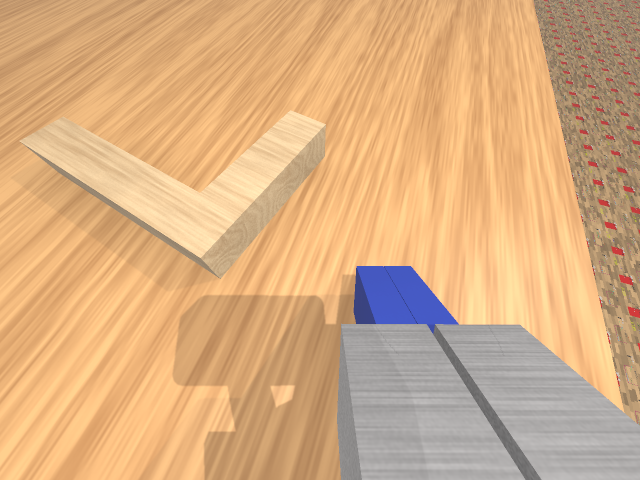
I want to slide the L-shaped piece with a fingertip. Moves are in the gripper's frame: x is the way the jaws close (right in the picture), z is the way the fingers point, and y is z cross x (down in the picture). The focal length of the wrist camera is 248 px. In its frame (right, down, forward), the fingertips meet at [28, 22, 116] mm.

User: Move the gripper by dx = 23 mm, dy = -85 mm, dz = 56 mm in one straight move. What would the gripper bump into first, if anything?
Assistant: Nothing
